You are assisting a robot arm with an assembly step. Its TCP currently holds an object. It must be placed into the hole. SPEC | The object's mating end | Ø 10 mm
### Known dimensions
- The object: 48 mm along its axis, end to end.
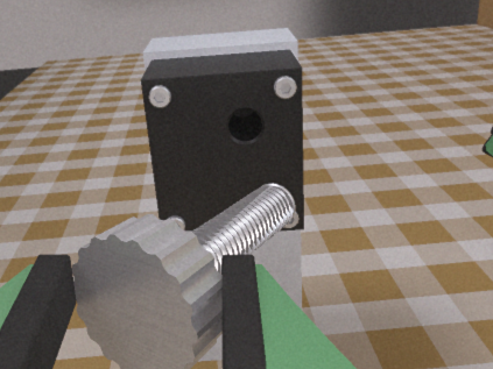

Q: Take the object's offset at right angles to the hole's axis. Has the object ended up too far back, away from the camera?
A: No

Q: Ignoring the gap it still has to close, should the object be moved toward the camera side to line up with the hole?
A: No

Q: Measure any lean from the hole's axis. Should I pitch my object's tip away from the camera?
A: No.

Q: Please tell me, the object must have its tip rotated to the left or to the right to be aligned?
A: To the left.

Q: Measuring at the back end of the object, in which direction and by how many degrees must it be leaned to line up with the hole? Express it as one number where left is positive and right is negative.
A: -31°

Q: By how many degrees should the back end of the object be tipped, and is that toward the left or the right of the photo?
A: 31°, toward the right.

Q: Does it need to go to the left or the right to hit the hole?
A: left

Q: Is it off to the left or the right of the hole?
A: right
